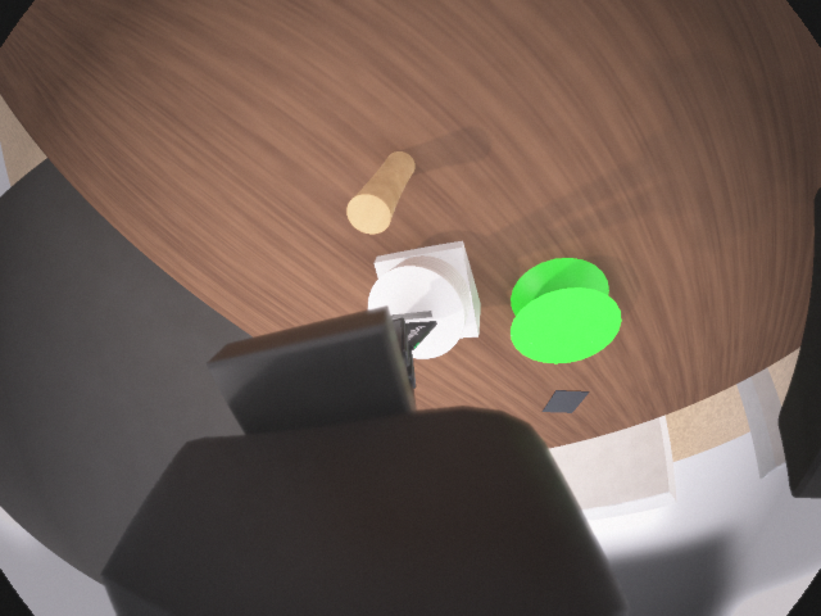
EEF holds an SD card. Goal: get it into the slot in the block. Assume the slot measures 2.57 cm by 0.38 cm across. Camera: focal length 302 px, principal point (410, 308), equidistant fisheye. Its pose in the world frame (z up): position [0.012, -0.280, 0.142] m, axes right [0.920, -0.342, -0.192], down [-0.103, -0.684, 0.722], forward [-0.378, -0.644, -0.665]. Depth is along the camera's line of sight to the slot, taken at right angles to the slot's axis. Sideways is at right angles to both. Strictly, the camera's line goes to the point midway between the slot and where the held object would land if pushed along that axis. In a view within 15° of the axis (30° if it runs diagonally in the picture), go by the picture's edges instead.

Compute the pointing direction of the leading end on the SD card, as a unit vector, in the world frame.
[0.05, -0.50, -0.86]
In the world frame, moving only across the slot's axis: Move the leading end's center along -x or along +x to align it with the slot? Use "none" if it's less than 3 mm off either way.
-x
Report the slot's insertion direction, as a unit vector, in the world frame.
[0.00, -0.41, -0.91]
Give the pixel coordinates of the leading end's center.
(415, 323)
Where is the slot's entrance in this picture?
(409, 316)
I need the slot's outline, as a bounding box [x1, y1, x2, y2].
[386, 310, 432, 321]
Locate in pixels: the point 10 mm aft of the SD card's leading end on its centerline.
(407, 330)
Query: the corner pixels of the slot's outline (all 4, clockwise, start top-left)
(386, 315), (431, 310), (432, 317), (388, 321)
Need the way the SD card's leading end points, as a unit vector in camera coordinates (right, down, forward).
[0.38, -0.29, 0.88]
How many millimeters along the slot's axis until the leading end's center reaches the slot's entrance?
3.2 mm
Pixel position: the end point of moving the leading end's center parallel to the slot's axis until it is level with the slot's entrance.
(417, 321)
